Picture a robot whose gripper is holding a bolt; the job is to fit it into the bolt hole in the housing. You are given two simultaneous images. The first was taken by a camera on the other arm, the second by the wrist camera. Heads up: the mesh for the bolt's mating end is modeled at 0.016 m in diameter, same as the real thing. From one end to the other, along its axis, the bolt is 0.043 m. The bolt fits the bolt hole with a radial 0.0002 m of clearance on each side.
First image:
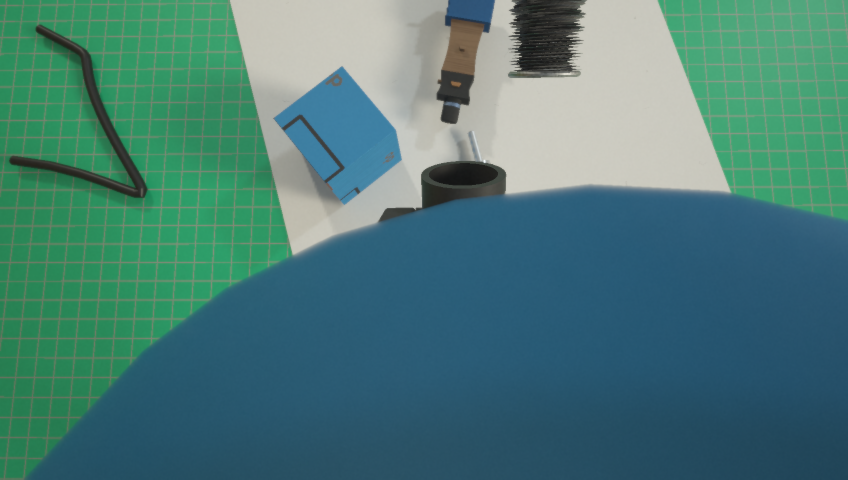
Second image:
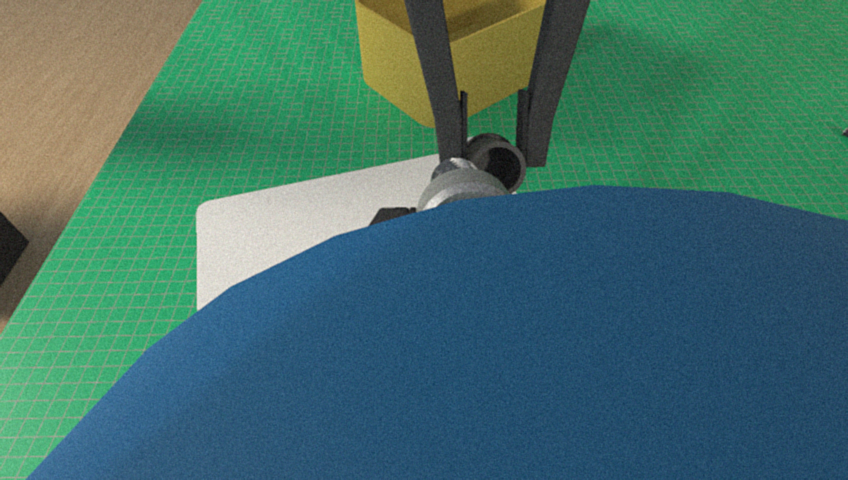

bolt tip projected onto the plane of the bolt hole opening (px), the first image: [537, 170]
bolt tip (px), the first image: [543, 77]
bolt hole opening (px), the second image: [498, 170]

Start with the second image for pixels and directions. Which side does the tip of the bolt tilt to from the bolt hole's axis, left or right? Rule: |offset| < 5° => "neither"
neither
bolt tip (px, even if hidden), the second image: [454, 181]

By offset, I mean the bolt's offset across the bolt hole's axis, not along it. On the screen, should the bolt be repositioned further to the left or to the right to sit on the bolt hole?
It should be repositioned further to the right.

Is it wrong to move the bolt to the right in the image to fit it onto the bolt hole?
No
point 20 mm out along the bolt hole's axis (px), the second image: [509, 178]
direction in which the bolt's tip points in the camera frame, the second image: [-0.02, -0.39, 0.92]
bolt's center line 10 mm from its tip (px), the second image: [457, 191]

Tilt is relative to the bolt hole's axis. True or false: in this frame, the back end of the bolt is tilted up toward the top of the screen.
False
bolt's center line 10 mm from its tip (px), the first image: [546, 27]
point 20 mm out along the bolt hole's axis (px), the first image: [463, 86]
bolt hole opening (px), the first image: [463, 173]
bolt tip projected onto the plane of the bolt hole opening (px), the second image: [448, 172]
